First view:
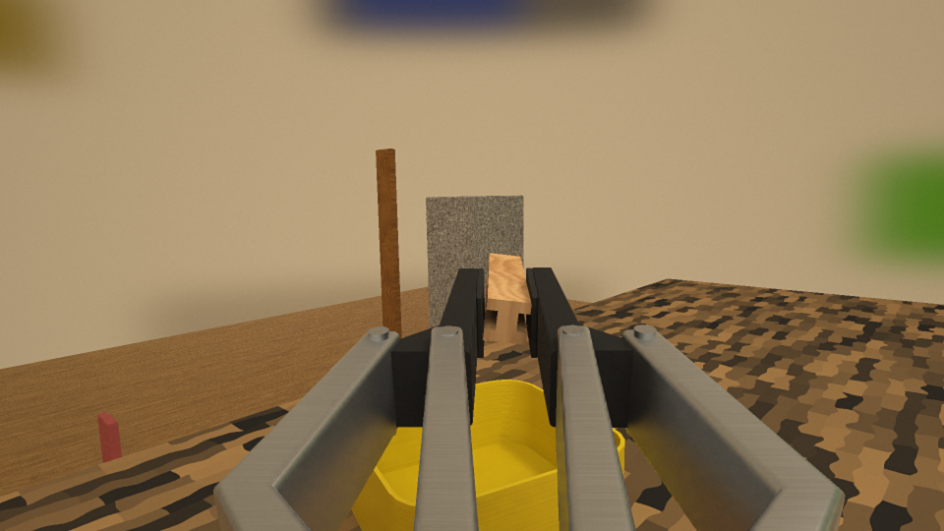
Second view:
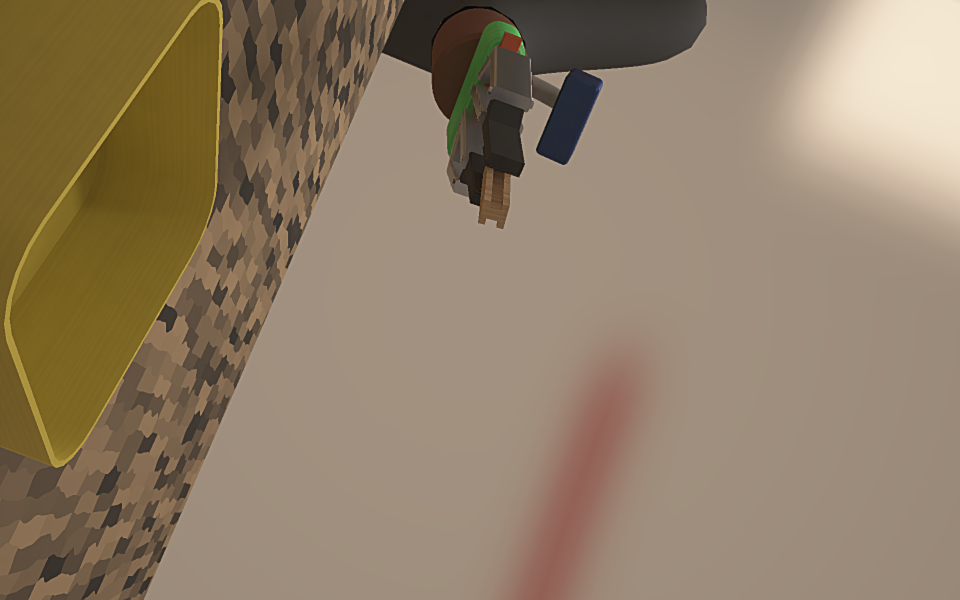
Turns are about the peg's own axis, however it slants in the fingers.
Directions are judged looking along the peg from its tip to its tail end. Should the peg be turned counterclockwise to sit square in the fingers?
no
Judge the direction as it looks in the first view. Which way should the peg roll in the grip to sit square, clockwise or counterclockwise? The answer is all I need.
counterclockwise
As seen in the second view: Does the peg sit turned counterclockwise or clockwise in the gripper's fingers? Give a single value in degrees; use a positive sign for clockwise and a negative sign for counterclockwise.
-7
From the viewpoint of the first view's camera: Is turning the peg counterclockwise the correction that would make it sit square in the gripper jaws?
yes
